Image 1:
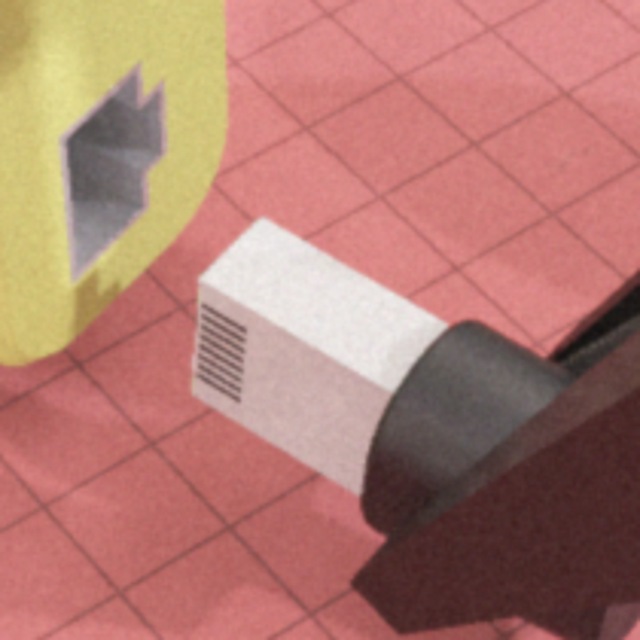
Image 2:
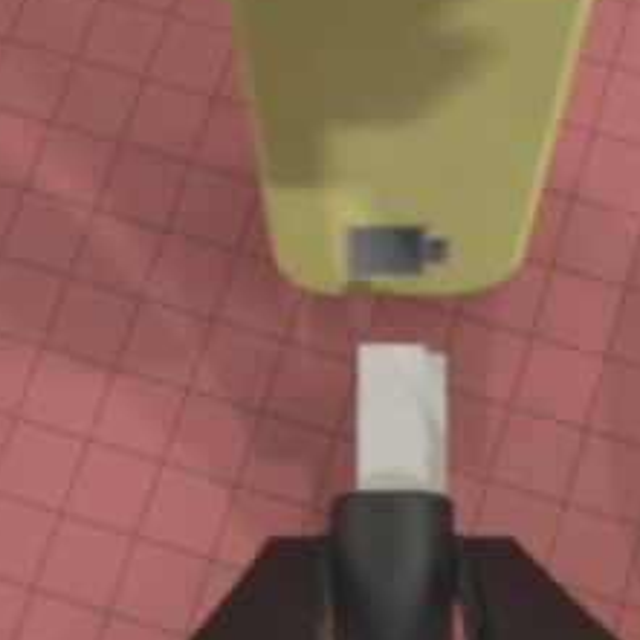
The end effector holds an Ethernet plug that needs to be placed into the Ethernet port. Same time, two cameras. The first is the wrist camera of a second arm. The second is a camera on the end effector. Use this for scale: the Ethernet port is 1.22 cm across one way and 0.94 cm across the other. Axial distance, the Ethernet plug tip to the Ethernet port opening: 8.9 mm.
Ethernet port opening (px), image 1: [105, 174]
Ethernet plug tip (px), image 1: [223, 305]
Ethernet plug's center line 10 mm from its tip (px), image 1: [350, 381]
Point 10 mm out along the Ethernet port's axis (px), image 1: [232, 240]
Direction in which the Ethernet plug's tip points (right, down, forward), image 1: [-0.81, -0.49, 0.33]
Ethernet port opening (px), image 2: [385, 251]
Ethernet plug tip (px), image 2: [390, 358]
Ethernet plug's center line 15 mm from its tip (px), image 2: [391, 500]
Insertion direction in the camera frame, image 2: [0.00, -0.97, 0.23]
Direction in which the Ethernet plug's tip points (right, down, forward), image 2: [0.00, -0.99, 0.16]
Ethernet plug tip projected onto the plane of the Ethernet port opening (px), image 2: [389, 278]
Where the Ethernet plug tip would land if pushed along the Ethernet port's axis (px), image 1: [115, 247]
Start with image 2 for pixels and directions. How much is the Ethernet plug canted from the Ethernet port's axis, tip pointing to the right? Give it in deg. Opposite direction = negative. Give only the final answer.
0
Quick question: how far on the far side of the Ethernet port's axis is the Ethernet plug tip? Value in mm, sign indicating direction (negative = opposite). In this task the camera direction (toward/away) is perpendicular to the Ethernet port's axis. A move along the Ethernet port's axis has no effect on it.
7.3
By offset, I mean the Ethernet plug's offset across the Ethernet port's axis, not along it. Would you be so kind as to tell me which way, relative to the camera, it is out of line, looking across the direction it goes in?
Away from the camera
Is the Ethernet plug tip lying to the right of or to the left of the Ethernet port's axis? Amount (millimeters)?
Right, 0.3 mm
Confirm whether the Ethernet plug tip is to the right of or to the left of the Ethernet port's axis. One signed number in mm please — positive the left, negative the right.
-0.3
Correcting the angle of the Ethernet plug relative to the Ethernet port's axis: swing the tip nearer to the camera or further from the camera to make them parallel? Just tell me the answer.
Further
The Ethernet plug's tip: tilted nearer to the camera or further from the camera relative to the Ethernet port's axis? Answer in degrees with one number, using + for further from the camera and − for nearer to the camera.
-4
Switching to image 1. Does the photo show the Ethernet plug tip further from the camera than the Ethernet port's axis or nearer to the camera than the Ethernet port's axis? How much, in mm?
Further, 6.1 mm
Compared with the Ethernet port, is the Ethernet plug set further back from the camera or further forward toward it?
Further back
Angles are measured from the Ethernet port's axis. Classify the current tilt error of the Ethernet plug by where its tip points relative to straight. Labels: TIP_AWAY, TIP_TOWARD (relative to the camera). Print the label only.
TIP_TOWARD
